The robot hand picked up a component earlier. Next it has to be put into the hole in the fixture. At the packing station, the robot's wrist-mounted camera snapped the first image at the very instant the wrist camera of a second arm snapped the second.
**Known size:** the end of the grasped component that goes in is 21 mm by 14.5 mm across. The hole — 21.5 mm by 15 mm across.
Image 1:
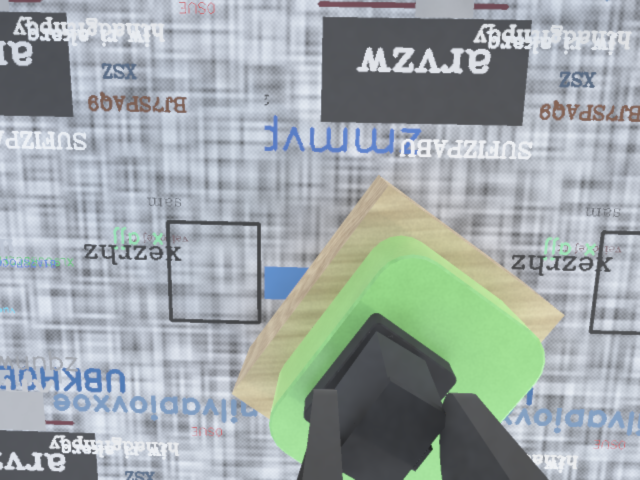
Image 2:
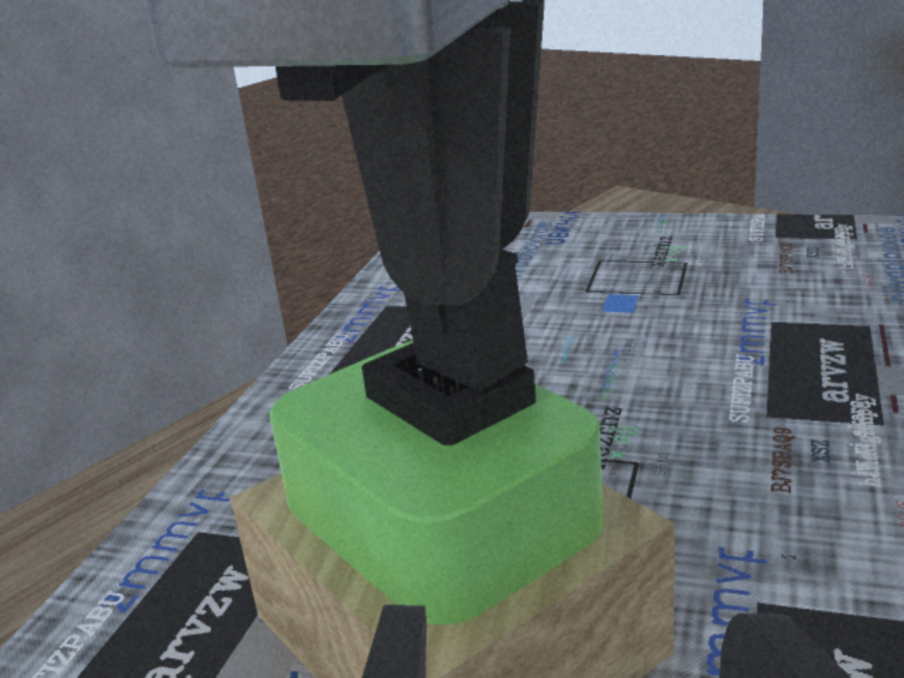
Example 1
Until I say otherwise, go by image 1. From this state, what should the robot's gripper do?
Swing the component's back end 3 degrees closer to the camera, pivoting on its leading end. Twist it 3 degrees clockwise, as seen from its back end. Move the component 6.0 mm farther from the camera. Then slide it straight in.
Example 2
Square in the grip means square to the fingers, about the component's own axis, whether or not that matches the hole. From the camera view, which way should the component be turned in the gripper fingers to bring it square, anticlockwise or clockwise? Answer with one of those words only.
anticlockwise
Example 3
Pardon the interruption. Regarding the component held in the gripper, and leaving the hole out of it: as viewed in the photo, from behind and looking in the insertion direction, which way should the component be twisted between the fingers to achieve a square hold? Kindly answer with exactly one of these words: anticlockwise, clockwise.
anticlockwise
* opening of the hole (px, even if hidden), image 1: (379, 398)
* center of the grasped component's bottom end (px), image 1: (376, 378)
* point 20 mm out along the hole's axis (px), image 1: (386, 443)
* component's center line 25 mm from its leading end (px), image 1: (388, 438)
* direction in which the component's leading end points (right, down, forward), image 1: [0.00, -0.25, 0.97]
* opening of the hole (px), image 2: (445, 367)
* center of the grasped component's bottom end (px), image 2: (472, 364)
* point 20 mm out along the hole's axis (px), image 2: (436, 285)
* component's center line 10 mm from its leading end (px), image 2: (465, 324)
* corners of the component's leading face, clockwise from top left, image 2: (417, 364), (464, 338), (528, 363), (479, 391)
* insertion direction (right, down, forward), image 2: [0.10, 0.89, 0.44]
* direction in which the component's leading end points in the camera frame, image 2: [0.15, 0.88, 0.45]
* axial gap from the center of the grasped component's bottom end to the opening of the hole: 0.8 mm
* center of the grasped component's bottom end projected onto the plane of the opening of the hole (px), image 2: (472, 367)
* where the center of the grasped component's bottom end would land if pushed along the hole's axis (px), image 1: (376, 376)
